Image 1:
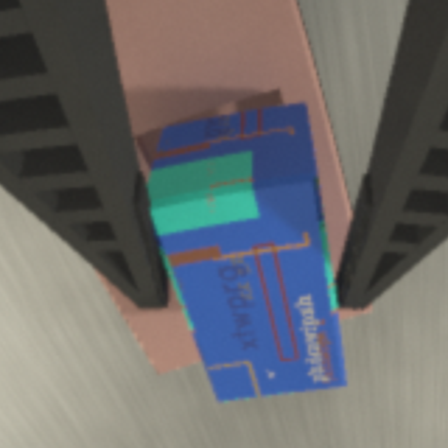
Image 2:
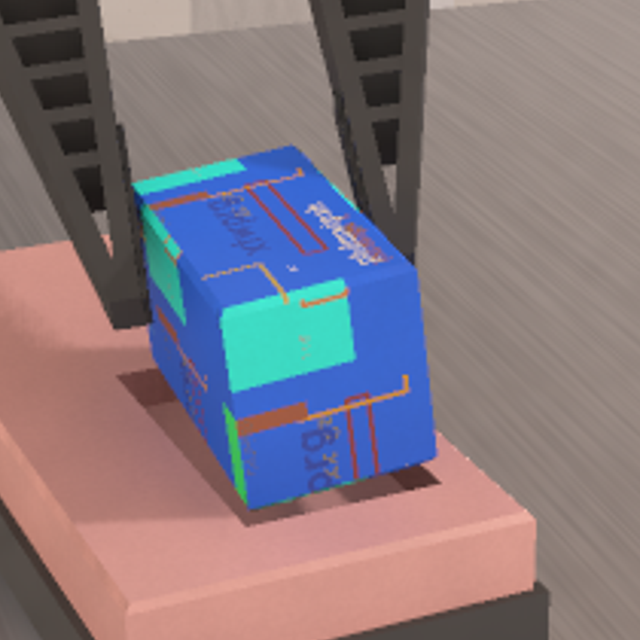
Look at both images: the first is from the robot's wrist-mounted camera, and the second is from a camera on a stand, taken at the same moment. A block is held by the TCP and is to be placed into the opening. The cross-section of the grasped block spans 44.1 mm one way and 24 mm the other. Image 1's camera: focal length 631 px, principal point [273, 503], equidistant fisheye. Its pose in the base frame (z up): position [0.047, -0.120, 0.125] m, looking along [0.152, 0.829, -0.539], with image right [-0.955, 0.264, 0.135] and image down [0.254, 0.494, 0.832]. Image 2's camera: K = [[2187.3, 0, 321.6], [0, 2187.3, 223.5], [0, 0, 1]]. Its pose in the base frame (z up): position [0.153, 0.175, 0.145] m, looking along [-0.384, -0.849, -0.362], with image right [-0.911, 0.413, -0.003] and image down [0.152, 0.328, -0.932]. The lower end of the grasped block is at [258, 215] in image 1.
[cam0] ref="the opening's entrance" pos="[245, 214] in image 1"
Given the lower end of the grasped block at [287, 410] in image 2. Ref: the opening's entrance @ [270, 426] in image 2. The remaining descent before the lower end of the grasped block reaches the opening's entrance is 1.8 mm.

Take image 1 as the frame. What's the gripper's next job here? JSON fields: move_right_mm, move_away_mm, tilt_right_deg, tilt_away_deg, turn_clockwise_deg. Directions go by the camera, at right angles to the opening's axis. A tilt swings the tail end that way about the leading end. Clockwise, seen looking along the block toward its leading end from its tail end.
{"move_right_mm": -2.5, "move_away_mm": 0.3, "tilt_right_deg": 7, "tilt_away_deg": -1, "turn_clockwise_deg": -5}

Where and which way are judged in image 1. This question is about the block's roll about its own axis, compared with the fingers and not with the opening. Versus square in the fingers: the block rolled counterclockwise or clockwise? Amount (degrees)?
12° counterclockwise
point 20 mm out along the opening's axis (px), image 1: [257, 274]
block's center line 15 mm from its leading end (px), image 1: [258, 262]
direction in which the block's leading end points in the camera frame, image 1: [-0.02, -0.86, 0.51]
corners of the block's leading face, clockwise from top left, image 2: [161, 364], [315, 324], [428, 461], [254, 510]
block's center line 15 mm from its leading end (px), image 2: [273, 306]
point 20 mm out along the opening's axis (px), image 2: [268, 282]
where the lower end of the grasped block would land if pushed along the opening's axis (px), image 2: [287, 422]
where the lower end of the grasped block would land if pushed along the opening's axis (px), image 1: [257, 210]
